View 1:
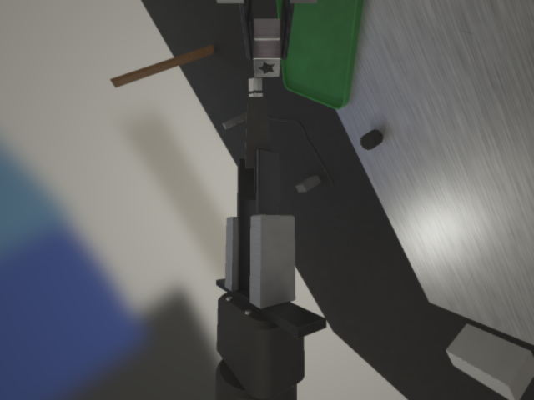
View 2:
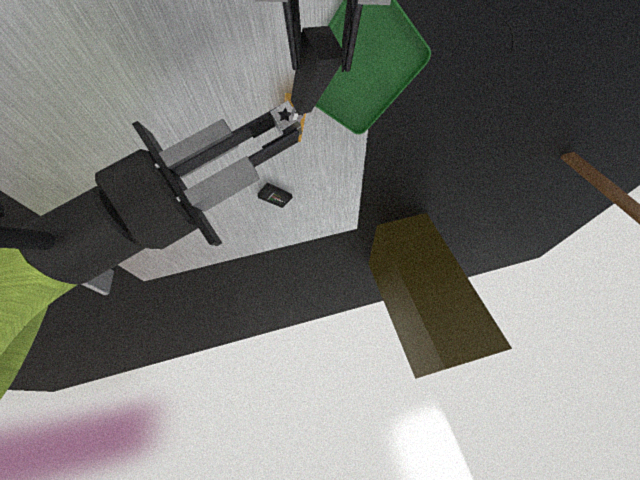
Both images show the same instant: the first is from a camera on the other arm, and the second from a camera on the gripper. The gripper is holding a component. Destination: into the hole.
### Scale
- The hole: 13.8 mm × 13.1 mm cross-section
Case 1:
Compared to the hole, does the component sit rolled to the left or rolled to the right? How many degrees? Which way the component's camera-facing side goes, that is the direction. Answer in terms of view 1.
right, 6°

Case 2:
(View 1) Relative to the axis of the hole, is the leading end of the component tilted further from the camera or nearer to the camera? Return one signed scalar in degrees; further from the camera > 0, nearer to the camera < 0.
-24

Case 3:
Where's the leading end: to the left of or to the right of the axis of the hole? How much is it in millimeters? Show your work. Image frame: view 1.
Leading end at x=255, y=79, hole at x=266, y=68
Gap along the axis ≈ 3.7 mm
Pushed straight in, it lands at x=255, y=74
Its miss has a component of 11.2 px to the left
Scale that way ≈ 1.26 px/mm
Offset = 11.2 / 1.26 = 8.9 mm
=> left, 8.9 mm

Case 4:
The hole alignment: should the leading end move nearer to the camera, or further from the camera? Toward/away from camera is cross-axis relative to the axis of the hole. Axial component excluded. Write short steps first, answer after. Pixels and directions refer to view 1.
View 1: leading end at x=255, y=79, hole at x=266, y=68
View 2: leading end at x=296, y=117, hole at x=284, y=115
Let g be the gap along the axis, d the offset away from view 1's camera, and s the offset to the right in view 1
s ≈ -8.9 mm
In view 1 it looks 7.4 mm out along the axis: 0.78 g + 0.62 d + 0.02 s = 7.4
In view 2 it looks 9.6 mm across the axis (right is positive): 0.96 d - 0.28 s = 9.6
Solving: g = 3.8 mm, d = 7.4 mm
=> nearer

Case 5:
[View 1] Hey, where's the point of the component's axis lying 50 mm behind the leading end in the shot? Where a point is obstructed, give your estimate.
x=257, y=142

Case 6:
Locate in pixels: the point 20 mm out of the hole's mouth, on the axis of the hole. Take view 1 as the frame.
x=266, y=92

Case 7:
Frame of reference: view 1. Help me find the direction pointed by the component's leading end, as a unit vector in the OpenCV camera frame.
[-0.02, -0.95, -0.30]

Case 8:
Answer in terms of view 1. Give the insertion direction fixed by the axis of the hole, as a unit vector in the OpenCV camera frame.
[0.00, -0.99, 0.12]

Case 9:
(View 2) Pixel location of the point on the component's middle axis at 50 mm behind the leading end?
x=314, y=70

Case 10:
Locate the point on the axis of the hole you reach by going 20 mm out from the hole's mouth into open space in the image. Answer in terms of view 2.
x=281, y=103

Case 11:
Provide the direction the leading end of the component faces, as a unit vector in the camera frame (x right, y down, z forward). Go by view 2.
[-0.34, 0.24, 0.91]

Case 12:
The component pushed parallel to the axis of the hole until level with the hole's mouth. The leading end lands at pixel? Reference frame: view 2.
x=297, y=119
